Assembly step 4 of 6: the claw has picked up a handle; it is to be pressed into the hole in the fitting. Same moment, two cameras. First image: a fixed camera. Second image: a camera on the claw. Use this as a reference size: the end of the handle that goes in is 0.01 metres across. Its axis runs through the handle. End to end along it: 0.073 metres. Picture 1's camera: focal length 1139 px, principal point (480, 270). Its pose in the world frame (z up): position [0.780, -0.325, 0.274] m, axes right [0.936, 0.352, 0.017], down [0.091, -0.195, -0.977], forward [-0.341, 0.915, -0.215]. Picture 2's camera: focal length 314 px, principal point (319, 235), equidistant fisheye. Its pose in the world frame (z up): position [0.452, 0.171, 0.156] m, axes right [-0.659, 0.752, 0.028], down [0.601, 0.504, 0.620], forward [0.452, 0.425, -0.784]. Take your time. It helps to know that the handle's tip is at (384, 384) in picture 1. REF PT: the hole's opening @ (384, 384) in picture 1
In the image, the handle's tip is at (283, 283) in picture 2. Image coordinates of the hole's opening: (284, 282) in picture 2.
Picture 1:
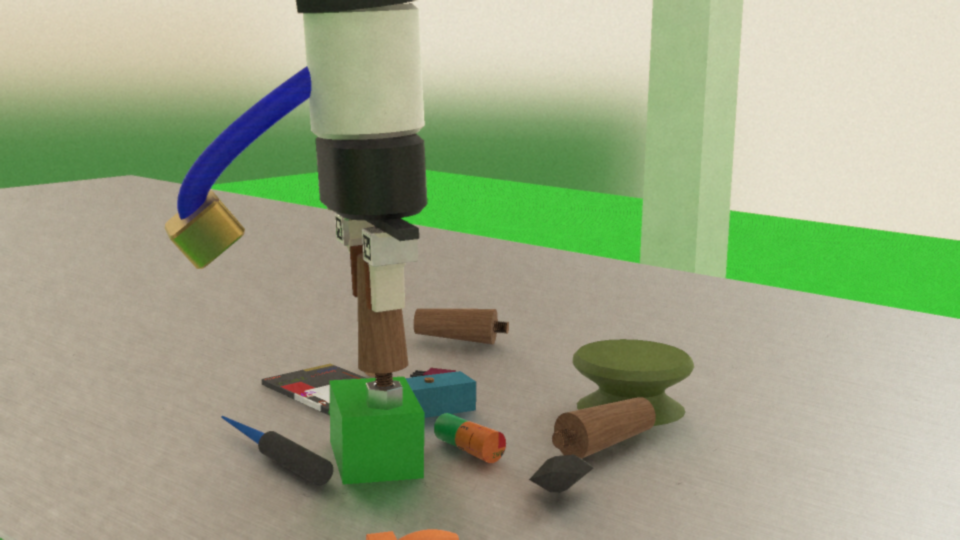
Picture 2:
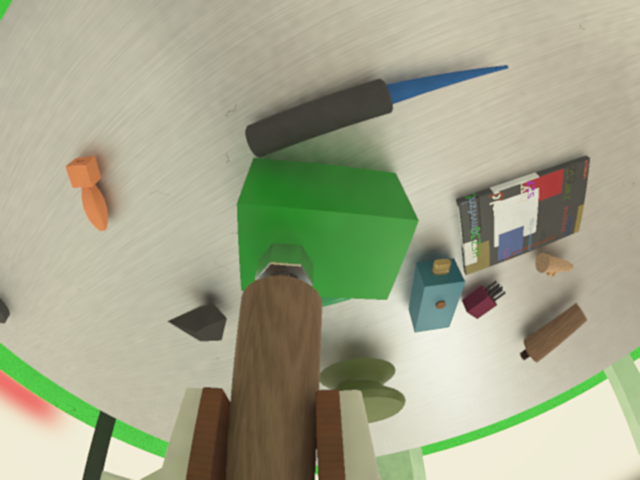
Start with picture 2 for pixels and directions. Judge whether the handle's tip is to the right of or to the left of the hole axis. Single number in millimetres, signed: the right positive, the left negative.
-0.3

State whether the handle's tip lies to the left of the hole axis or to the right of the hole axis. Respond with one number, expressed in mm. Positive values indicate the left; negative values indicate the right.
0.3

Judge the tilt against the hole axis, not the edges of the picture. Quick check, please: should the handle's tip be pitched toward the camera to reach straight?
Yes

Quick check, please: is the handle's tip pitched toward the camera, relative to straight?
No

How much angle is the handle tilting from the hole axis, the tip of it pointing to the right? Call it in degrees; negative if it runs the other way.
0

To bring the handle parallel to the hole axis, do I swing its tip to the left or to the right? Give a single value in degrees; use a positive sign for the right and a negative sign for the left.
0
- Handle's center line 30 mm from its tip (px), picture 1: (381, 332)
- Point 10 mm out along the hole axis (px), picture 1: (384, 367)
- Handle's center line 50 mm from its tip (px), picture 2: (273, 413)
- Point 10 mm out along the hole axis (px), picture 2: (282, 303)
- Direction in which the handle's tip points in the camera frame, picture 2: [-0.03, -0.57, 0.82]
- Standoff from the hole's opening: 0.4 mm
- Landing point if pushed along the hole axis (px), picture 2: (283, 282)
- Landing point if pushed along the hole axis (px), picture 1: (384, 384)
